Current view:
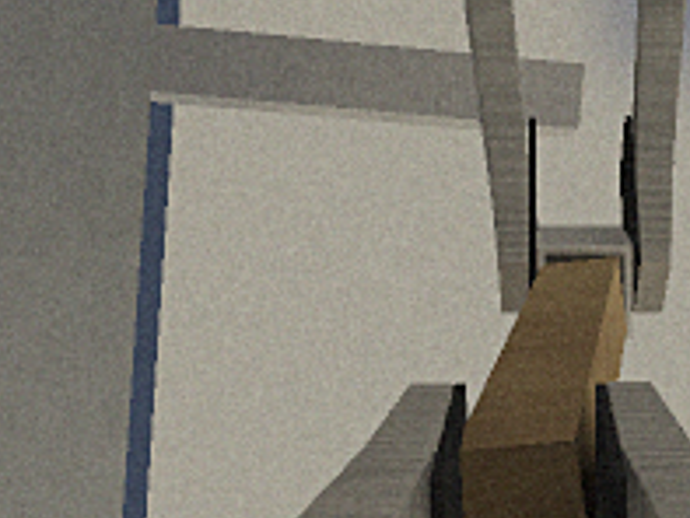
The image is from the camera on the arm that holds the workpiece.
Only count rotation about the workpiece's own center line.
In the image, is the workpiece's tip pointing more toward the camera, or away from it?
Away
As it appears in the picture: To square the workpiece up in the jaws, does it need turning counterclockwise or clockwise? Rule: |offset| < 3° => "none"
Clockwise
